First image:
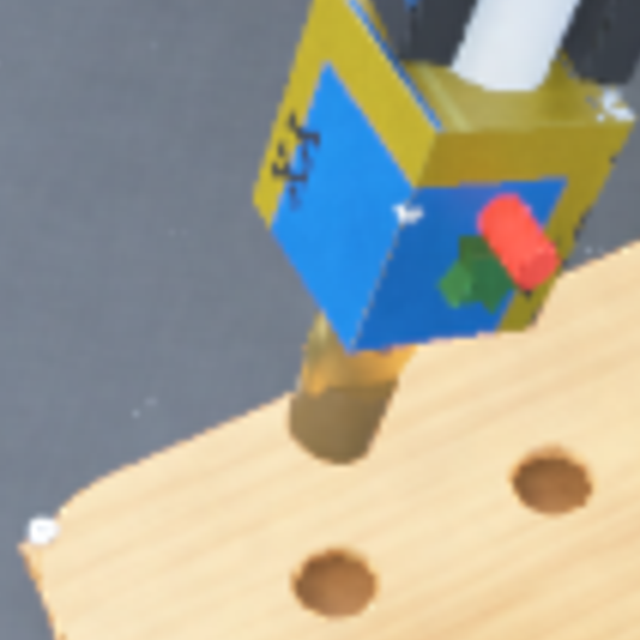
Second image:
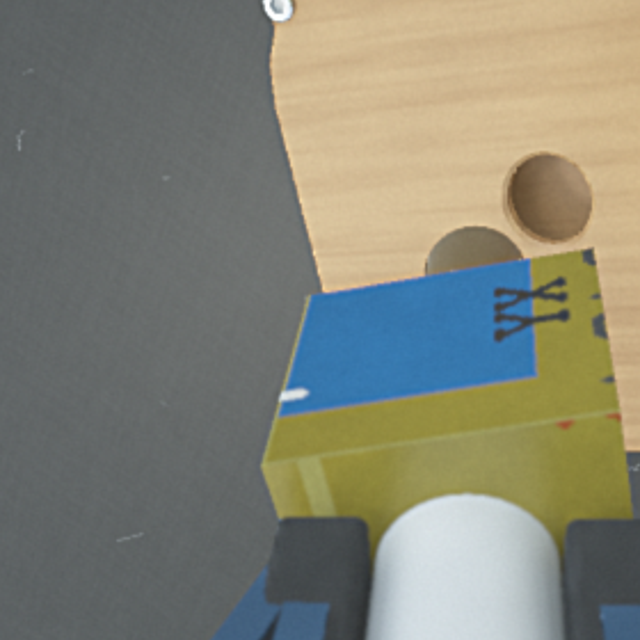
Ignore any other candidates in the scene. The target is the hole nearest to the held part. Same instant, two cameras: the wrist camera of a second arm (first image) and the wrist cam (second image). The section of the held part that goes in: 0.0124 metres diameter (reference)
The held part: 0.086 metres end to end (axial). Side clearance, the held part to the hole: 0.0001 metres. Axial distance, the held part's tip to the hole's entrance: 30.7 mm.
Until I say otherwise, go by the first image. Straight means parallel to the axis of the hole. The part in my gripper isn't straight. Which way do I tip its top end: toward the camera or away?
Toward the camera.
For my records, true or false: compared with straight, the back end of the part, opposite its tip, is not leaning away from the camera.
False
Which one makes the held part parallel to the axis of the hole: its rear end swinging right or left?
Left
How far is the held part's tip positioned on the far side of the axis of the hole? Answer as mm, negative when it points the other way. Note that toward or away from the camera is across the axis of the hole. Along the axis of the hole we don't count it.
+2
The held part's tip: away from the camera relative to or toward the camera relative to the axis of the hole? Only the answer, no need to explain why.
Away
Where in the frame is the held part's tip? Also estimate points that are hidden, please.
(328, 432)
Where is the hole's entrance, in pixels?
(335, 581)
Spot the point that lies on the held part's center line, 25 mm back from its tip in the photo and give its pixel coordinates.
(385, 288)
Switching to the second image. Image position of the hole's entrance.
(547, 201)
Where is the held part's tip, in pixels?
(475, 273)
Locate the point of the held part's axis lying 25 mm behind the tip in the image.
(473, 372)
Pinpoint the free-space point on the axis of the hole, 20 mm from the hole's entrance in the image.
(497, 255)
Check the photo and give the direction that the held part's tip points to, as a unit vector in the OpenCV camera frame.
[0.02, -0.63, 0.78]
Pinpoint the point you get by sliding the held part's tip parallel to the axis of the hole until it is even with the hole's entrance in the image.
(556, 188)
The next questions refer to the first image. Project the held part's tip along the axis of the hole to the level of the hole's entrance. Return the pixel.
(339, 569)
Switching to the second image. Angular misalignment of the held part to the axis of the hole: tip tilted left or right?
Left
